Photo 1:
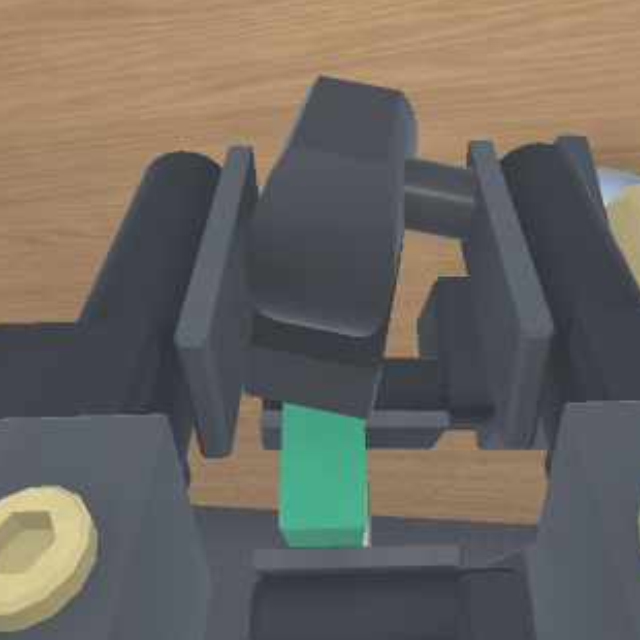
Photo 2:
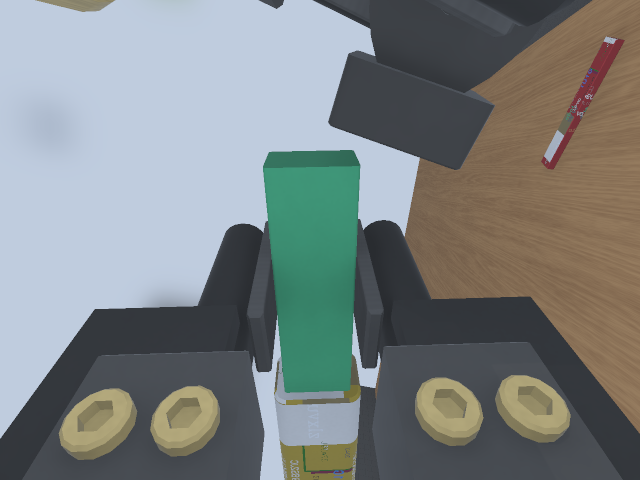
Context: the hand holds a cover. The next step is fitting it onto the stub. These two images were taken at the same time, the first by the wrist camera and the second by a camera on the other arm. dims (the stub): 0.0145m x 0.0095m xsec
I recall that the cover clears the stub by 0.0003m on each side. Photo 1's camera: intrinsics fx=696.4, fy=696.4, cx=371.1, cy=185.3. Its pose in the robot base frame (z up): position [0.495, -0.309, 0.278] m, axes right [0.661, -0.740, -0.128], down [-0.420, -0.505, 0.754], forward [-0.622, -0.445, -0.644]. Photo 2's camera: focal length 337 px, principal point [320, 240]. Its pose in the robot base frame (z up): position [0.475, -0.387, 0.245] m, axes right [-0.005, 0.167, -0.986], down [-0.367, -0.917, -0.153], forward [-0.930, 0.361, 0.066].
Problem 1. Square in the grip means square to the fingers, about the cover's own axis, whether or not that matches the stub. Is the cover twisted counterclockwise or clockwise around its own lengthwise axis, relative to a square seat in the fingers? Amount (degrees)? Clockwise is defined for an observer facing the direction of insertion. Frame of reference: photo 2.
11 degrees clockwise

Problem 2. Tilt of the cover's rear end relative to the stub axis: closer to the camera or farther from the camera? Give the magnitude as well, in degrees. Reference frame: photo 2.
4 degrees closer

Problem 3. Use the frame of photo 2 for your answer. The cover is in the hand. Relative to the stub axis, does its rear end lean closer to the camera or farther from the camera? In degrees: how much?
4 degrees closer

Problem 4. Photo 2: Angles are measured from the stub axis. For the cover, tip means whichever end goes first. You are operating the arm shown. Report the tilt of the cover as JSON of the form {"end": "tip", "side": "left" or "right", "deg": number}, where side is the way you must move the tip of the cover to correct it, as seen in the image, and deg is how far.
{"end": "tip", "side": "right", "deg": 17}

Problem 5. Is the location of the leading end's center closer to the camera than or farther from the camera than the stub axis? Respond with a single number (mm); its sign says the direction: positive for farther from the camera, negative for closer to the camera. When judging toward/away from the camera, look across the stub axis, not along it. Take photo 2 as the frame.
2

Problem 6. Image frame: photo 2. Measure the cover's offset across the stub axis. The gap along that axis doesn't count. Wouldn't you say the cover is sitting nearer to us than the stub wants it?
No

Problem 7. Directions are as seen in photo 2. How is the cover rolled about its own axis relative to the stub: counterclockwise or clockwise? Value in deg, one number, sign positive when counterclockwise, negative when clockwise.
-12

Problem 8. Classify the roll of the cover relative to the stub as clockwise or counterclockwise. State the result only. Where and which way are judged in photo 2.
Clockwise
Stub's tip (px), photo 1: [323, 457]
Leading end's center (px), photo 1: [323, 337]
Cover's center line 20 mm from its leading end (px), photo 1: [337, 211]
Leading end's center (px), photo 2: [393, 135]
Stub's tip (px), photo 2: [311, 158]
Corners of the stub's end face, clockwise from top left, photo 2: [268, 151], [353, 149], [360, 166], [262, 168]
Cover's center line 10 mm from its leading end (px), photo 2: [421, 66]
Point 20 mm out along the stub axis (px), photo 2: [307, 6]
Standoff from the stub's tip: 3 mm
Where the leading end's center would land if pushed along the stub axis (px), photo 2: [391, 156]
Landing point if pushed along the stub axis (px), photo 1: [323, 347]

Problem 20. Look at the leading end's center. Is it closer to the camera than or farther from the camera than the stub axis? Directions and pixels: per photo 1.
Farther

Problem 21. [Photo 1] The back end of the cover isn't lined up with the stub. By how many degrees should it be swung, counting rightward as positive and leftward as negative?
-7°

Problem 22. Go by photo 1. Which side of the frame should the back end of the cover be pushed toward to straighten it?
Left
